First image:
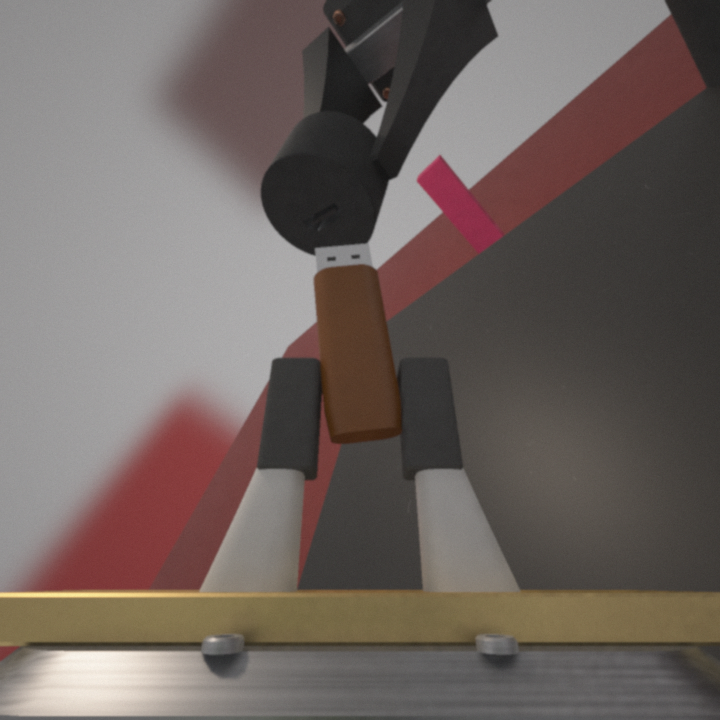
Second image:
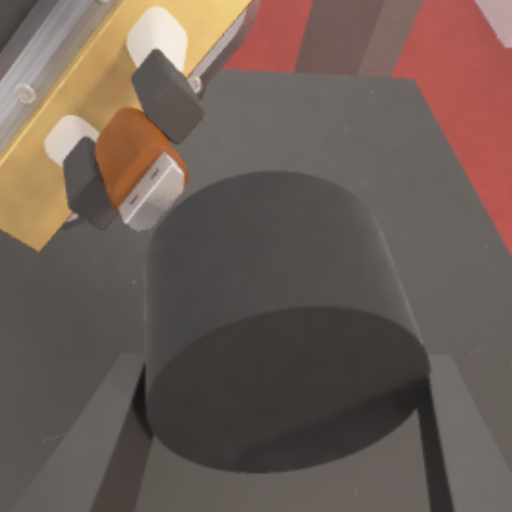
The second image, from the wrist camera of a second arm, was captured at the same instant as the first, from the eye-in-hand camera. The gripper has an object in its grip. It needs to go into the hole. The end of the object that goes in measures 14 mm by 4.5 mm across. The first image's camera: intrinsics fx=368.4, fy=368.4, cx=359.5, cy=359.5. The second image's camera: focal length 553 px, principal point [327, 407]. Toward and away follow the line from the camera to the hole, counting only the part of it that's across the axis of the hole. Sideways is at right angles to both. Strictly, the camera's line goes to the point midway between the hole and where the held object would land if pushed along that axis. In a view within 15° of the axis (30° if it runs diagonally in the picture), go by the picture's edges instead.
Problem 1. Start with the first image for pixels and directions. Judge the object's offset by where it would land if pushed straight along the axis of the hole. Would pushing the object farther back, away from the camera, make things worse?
No
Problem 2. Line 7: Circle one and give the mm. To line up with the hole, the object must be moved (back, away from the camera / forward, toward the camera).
Back, away from the camera, 15 mm
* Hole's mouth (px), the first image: [323, 218]
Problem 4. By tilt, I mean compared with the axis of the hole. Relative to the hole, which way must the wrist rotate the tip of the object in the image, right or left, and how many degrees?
Right, 20.6 degrees
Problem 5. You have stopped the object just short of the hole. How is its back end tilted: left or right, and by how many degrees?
Right, 20.6°
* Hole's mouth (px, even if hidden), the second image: [268, 289]
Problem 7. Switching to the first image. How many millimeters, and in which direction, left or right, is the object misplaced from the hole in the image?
9 mm, right
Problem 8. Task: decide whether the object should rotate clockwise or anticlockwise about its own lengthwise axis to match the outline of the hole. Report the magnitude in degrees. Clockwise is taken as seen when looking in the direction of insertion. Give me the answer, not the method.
38.3° anticlockwise
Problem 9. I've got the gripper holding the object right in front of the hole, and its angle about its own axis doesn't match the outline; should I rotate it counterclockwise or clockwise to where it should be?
Rotate it 38.3° counterclockwise.
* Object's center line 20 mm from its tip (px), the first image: [350, 314]
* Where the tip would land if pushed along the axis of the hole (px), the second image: [162, 301]
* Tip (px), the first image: [342, 251]
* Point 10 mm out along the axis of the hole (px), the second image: [260, 248]
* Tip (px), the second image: [158, 202]
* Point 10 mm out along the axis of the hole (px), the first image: [314, 238]
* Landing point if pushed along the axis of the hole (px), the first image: [362, 194]
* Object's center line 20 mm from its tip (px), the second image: [142, 171]
